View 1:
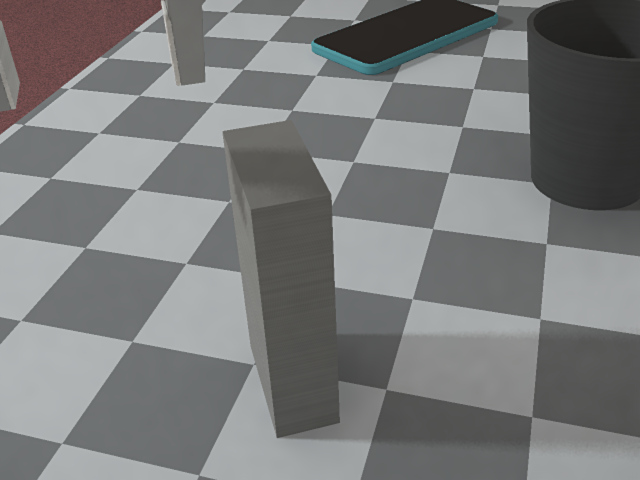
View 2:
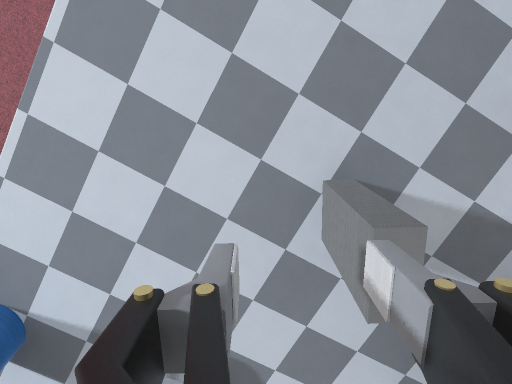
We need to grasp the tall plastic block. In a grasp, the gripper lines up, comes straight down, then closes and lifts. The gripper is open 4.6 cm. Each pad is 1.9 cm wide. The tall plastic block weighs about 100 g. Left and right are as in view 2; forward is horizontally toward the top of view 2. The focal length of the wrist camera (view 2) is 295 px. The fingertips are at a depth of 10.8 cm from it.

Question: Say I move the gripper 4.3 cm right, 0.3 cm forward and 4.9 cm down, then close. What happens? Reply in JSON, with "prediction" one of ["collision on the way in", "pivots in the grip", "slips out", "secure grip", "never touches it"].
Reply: {"prediction": "secure grip"}

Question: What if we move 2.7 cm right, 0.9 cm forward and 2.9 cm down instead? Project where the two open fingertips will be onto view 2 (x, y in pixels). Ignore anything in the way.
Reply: [301, 216] and [402, 214]

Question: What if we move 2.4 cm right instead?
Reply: [304, 266] and [430, 263]

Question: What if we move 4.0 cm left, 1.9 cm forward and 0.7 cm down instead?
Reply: [130, 212] and [254, 209]

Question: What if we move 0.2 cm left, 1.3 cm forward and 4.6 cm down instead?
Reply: [238, 197] and [329, 195]
